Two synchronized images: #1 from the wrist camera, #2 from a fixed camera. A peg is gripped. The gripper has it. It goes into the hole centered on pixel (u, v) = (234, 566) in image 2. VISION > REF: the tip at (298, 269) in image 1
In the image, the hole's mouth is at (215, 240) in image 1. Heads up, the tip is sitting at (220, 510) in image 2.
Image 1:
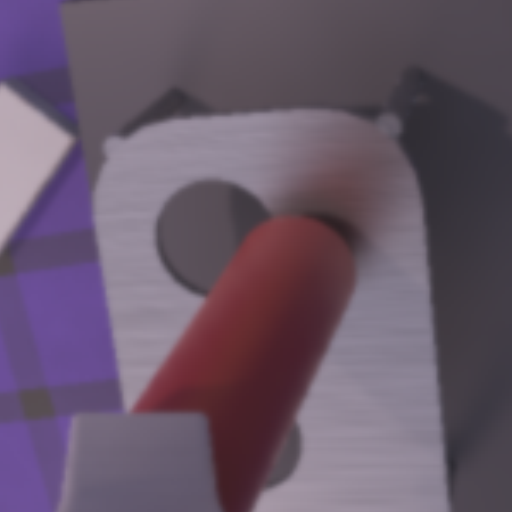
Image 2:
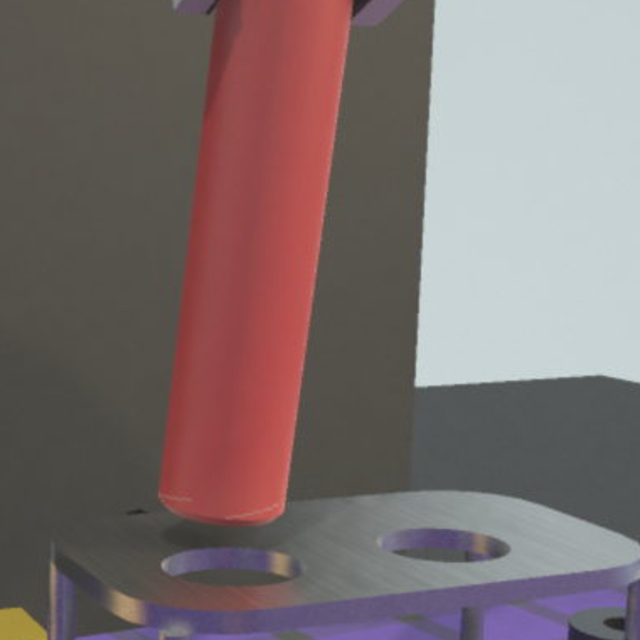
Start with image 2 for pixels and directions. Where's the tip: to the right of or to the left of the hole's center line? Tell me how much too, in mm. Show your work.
Tip at (220, 510), hole at (234, 566)
Gap along the axis ≈ 5.5 mm
Pushed straight in, it lands at (219, 540)
Its miss has a component of 15.5 px to the left
Scale that way ≈ 5.72 px/mm
Offset = 15.5 / 5.72 = 2.7 mm
Answer: 2.7 mm left

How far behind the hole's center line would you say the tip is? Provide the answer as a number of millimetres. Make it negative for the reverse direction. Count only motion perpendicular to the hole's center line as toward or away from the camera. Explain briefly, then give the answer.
Image 2: tip at (220, 510), hole at (234, 566)
Image 1: tip at (298, 269), hole at (215, 240)
Let g be the gap along the axis, d the offset away from image 2's camera, and s the offset to the right in image 2
s ≈ -2.7 mm
In image 2 it looks 9.9 mm out along the axis: 0.96 g + 0.27 d = 9.9
In image 1 it looks 15.6 mm across the axis (right is positive): 0.96 d + 0.29 s = 15.6
Solving: g = 5.5 mm, d = 17.1 mm
Answer: 17.1

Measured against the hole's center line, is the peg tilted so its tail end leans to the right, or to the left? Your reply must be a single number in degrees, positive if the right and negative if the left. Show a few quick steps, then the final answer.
Tip at (220, 510)
50 mm back along its center line: (255, 233)
If it were straight, that would be at (227, 230)
The difference has a component of 27.6 px to the right
At about 5.78 px/mm, that's 27.6 / 5.78 = 4.8 mm
Its tail end leans asin(4.8 / 50) = 6° that way, so its tip points to the left
Answer: 6

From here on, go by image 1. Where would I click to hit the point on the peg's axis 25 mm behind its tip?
(266, 326)

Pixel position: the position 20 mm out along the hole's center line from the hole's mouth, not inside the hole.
(190, 274)

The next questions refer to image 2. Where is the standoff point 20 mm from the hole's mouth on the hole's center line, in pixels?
(237, 450)

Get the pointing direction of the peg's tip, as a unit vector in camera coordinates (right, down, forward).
[-0.14, 0.97, 0.21]

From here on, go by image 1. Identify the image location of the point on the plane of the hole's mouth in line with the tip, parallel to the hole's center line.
(303, 259)

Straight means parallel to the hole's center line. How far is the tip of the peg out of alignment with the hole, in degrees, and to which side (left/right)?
3 degrees, right
